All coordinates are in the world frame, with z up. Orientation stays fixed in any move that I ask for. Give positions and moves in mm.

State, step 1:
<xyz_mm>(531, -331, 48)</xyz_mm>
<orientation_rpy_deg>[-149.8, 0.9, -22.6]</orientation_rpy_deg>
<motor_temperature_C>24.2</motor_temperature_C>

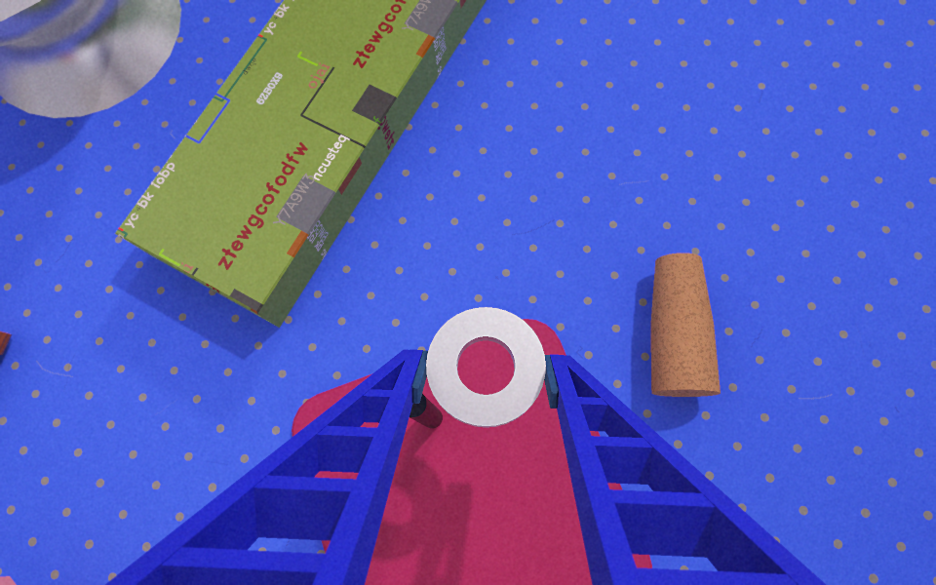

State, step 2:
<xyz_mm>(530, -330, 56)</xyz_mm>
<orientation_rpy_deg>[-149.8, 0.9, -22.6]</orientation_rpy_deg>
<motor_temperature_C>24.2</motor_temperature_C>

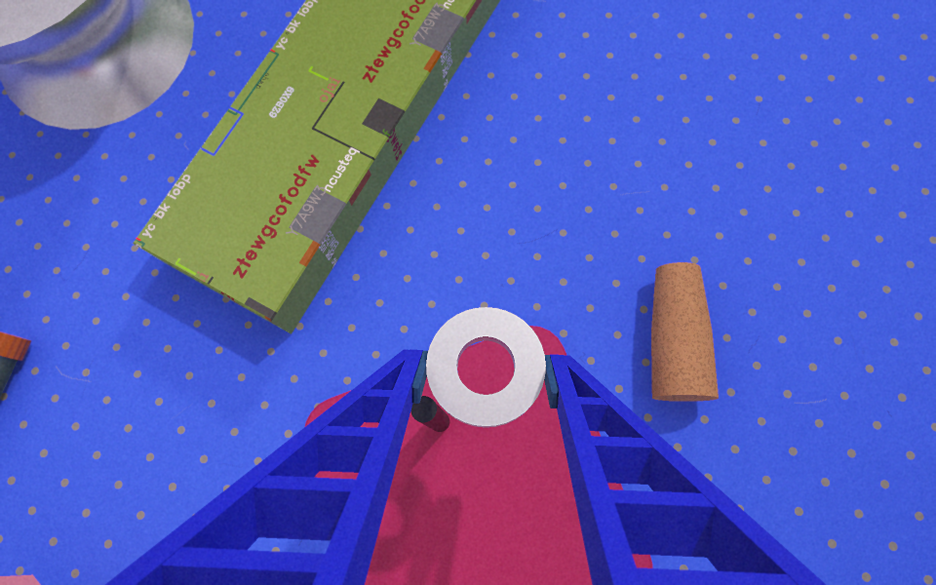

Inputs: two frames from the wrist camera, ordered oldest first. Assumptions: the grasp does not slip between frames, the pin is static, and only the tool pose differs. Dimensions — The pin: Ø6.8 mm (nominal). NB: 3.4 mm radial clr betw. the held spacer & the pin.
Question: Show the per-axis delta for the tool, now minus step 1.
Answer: (-1, 1, 8)
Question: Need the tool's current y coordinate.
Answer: -330
